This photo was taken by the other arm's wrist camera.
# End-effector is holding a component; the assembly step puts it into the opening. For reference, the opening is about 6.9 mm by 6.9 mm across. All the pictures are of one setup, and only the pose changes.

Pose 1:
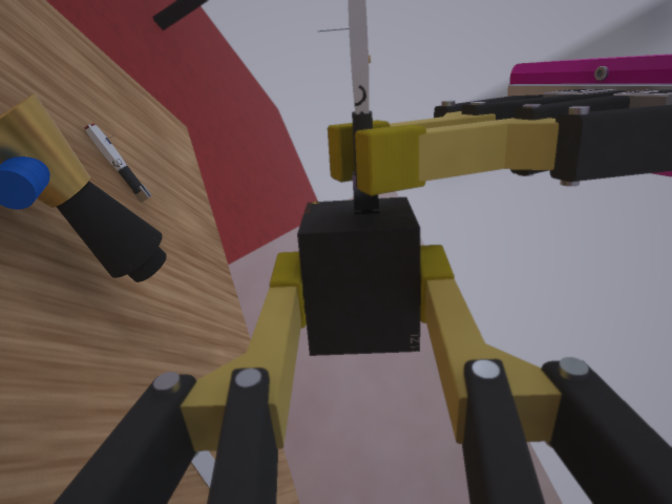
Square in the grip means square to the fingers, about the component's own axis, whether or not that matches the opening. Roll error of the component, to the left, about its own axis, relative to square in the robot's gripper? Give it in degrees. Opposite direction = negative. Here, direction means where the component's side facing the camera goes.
25

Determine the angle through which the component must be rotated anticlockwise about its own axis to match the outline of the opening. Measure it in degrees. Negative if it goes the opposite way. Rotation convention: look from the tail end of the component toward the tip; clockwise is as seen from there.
0

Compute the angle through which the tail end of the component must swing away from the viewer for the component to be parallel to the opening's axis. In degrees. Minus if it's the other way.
0
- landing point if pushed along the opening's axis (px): x=366, y=210

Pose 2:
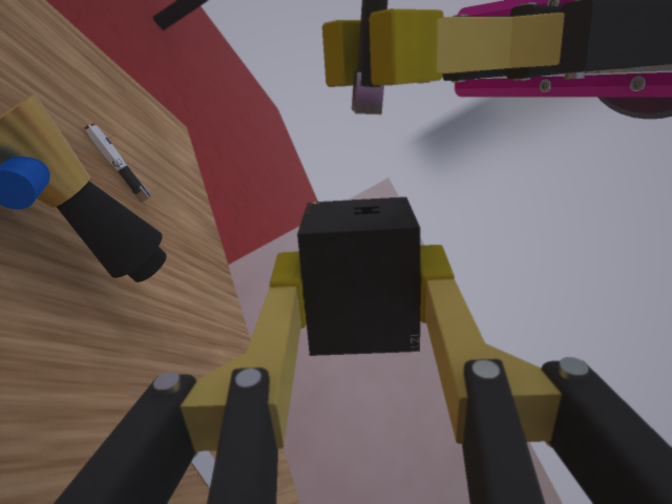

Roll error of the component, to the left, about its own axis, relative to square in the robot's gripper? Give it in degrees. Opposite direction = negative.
30

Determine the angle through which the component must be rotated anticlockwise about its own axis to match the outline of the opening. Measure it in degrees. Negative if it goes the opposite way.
-8

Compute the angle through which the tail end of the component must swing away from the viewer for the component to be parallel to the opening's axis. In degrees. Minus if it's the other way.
3
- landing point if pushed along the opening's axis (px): x=370, y=211

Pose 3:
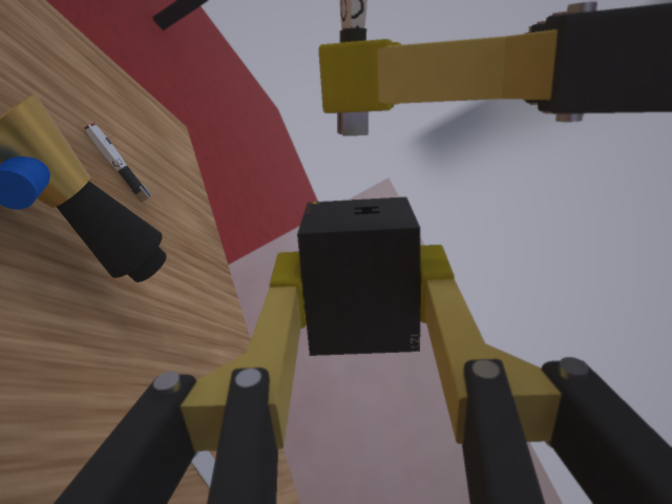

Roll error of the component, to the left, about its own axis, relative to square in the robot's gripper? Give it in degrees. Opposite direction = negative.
-29

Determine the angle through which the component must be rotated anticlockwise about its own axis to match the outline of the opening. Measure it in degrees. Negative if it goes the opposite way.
-16

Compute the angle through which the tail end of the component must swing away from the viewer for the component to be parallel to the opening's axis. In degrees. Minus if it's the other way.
0
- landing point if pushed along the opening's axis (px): x=356, y=209

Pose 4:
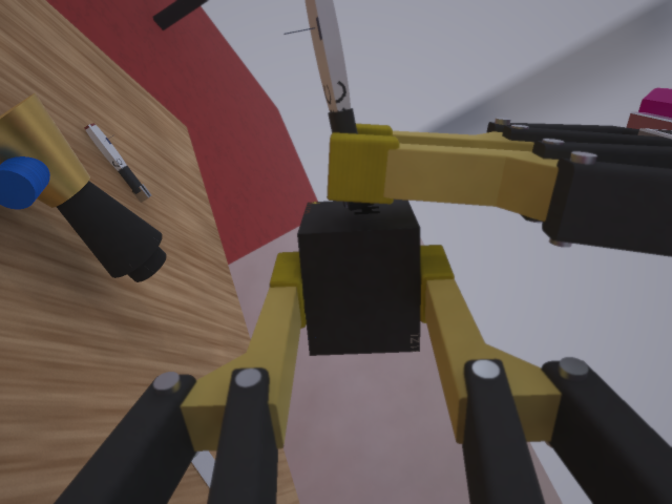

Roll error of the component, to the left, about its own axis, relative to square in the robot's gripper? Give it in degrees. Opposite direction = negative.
-17

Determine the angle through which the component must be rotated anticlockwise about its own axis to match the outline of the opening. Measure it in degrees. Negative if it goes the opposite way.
-16

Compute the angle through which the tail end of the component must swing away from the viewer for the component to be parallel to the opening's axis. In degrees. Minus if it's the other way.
-2
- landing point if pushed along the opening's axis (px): x=359, y=214
